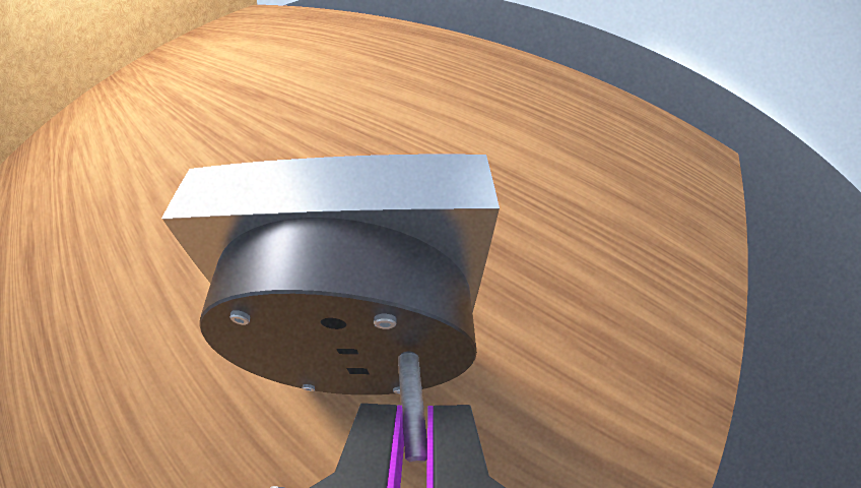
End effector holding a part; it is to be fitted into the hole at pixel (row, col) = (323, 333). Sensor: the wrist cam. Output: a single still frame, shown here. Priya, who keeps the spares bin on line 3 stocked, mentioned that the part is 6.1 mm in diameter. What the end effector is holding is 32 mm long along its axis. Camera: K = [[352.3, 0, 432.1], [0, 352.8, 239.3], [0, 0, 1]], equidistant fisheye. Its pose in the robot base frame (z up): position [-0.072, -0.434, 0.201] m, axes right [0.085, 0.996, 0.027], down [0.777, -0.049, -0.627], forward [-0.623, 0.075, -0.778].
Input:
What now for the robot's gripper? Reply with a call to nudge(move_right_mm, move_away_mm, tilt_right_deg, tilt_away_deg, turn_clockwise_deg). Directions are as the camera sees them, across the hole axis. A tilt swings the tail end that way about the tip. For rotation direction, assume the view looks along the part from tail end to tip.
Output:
nudge(-20.7, -15.6, -3, 7, 0)

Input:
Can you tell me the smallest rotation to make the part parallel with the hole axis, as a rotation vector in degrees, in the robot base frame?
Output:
[0, 7, -4]

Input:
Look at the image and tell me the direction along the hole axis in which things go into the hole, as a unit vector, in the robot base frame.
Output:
[-1.00, 0.04, 0.00]

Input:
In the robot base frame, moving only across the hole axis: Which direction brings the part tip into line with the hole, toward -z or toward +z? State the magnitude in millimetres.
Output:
18.2 mm +z

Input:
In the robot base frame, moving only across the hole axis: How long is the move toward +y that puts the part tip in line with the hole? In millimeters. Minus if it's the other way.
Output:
-18.4

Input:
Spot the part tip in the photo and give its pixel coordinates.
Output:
(407, 354)

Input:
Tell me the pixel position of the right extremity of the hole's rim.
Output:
(346, 324)

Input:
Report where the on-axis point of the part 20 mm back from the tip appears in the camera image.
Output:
(413, 418)

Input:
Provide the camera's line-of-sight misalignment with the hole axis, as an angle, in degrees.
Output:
66

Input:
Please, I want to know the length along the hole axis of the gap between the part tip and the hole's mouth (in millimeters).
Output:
1.6

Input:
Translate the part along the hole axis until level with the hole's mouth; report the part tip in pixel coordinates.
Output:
(407, 349)
